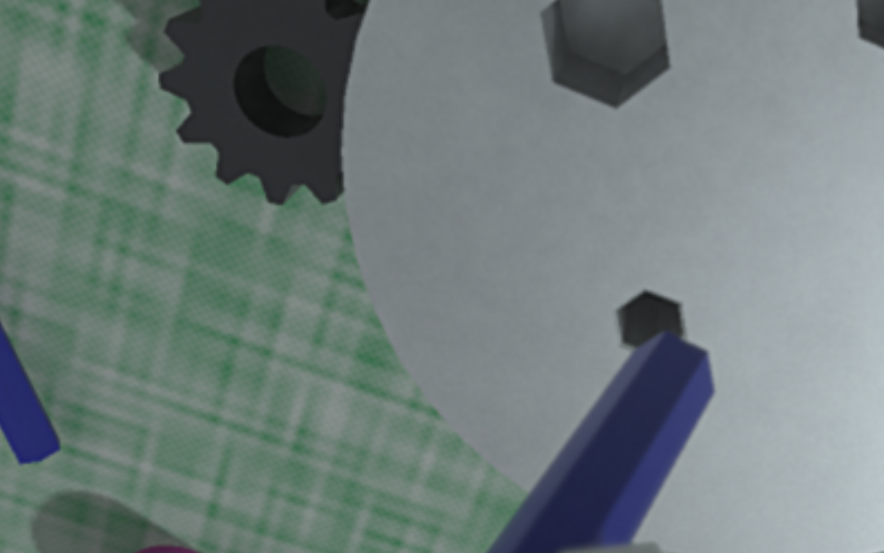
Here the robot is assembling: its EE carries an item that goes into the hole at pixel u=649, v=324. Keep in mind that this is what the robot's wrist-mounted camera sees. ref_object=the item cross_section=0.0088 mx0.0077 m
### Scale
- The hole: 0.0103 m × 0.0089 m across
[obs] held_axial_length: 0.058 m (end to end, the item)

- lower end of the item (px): (673, 371)
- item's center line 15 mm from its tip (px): (618, 457)
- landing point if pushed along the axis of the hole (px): (681, 207)
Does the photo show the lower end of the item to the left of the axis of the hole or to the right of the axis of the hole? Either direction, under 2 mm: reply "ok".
right
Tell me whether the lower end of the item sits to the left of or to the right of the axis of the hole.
right
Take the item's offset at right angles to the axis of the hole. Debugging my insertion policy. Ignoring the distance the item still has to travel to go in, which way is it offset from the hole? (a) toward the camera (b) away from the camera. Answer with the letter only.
a
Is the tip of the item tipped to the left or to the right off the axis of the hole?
right
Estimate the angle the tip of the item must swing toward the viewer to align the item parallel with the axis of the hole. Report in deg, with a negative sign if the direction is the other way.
-4
